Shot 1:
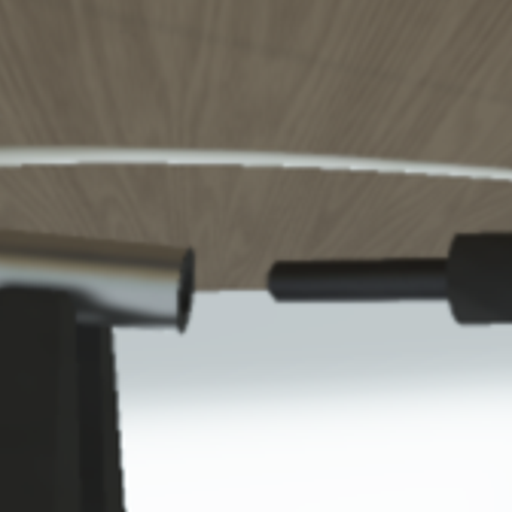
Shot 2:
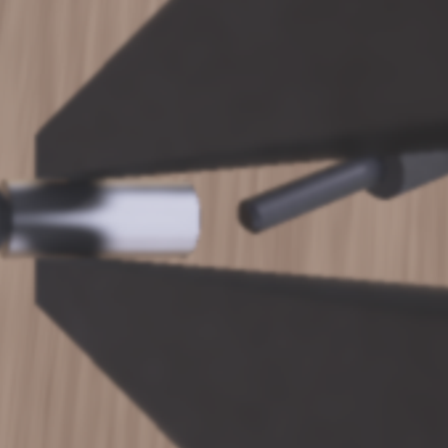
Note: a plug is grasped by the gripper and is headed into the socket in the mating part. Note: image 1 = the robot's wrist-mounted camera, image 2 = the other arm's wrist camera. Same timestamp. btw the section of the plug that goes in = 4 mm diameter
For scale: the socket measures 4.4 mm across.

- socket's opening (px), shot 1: (186, 290)
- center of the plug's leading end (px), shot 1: (273, 282)
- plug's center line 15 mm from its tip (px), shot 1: (427, 279)
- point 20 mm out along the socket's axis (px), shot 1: (403, 311)
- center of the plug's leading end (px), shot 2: (245, 218)
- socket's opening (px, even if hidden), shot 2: (182, 218)
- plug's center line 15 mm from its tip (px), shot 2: (355, 174)
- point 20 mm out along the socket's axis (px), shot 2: (357, 218)
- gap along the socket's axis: 0.008 m
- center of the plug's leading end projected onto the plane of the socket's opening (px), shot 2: (176, 218)
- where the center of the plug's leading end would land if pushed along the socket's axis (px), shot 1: (187, 273)
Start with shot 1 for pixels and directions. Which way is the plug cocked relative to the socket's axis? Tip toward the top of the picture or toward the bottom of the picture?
down
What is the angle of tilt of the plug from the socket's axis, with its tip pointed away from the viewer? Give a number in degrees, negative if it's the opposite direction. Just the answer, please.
+20
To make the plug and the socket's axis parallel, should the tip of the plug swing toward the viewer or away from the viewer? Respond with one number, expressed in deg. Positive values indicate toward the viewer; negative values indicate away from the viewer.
+20
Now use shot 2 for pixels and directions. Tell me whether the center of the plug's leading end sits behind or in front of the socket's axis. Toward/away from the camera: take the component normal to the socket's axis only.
behind
